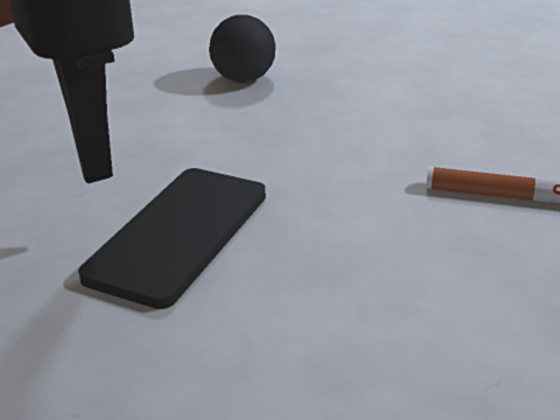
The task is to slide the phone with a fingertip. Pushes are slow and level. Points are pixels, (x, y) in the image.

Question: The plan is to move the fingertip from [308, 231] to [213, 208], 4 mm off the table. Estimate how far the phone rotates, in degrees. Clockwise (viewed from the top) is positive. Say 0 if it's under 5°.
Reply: -20
